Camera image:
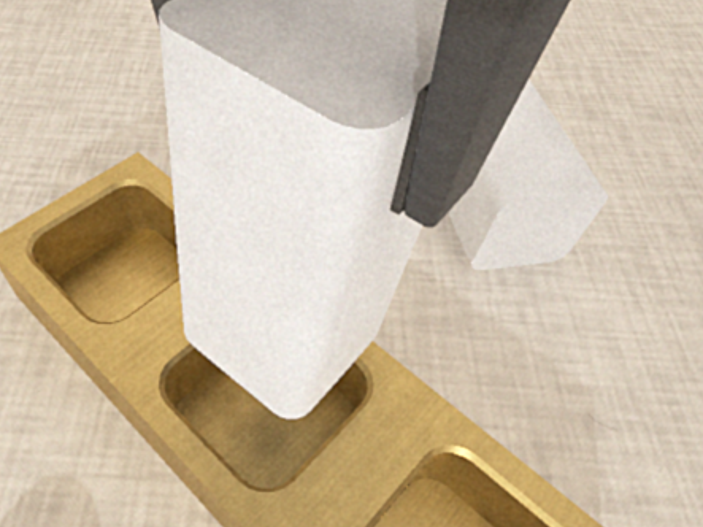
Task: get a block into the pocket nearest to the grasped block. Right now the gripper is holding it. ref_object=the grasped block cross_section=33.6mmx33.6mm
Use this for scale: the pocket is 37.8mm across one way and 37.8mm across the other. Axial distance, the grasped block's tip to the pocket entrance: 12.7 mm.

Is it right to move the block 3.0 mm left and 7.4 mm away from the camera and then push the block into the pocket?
No. That move goes the wrong way. Swing the block's tail end 3° left and 3° toward the camera, pivoting on its tip. Twist it 4° clockwise, as seen from its tail end. Shift the block 3.0 mm left and 7.4 mm toward the camera. Then push it straight in.
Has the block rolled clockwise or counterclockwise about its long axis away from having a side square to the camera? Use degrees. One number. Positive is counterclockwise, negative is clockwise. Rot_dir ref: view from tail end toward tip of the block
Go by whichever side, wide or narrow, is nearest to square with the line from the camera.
-32
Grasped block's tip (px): (283, 326)
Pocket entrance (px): (266, 381)
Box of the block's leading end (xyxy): [174, 245, 386, 429]
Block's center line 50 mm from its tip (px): (313, 148)
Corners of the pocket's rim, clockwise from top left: (150, 380), (266, 286), (381, 382), (266, 501)
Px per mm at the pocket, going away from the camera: 4.0
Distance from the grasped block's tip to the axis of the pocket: 7.9 mm
